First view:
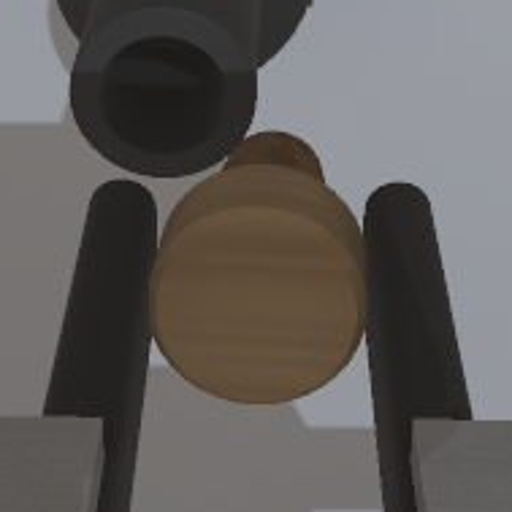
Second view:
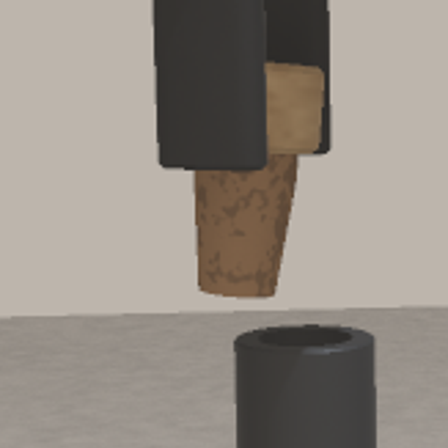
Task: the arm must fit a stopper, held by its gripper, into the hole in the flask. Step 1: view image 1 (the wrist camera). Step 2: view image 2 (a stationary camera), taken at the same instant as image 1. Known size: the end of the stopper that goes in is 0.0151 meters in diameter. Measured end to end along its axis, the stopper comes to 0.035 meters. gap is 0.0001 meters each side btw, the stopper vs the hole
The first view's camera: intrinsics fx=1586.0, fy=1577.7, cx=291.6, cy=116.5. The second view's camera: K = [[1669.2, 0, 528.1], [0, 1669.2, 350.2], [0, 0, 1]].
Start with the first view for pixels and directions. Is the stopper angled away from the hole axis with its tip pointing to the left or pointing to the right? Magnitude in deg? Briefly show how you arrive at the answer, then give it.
Tip at (273, 176)
30 mm back along its center line: (258, 291)
If it were straight, that would be at (274, 313)
The difference has a component of 17.2 px to the left
At about 10.22 px/mm, that's 17.2 / 10.22 = 1.7 mm
Its rear end leans asin(1.7 / 30) = 3° that way, so its tip points to the right
So: 3° right
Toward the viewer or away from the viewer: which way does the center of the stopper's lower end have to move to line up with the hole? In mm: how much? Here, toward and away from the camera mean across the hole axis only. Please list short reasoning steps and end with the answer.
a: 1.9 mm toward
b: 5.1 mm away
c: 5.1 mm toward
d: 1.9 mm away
The first view: tip at (273, 176), hole at (162, 96)
The second view: tip at (236, 291), hole at (304, 337)
Let g be the gap along the axis, d the offset away from the first view's camera, and s the offset to the right in the first view
s ≈ 13.5 mm
In the first view it looks 7.3 mm out along the axis: 0.41 g + 0.91 d - 0.08 s = 7.3
In the second view it looks 7.1 mm out along the axis: 0.98 g + 0.08 d - 0.17 s = 7.1
Solving: g = 9.2 mm, d = 5.1 mm
So: c
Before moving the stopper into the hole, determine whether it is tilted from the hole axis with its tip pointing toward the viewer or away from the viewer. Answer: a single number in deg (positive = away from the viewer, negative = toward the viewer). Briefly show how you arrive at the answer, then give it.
If it were straight, the stopper would be seen about 27° from end-on
It's seen about 22° from end-on
Its rear end leans 27 - 22 = 5° toward the viewer, so its tip points away from the viewer
So: 5
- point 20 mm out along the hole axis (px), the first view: (151, 170)
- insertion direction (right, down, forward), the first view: [-0.01, -0.41, 0.91]
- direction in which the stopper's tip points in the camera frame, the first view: [0.04, -0.34, 0.94]
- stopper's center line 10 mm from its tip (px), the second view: (241, 226)
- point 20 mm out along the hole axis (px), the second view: (302, 212)
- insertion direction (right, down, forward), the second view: [-0.01, 0.98, 0.20]
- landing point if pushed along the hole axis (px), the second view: (238, 351)
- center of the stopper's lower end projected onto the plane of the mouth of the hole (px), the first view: (273, 142)
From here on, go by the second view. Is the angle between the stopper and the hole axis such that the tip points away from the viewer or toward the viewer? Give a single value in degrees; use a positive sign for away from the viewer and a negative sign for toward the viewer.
-1
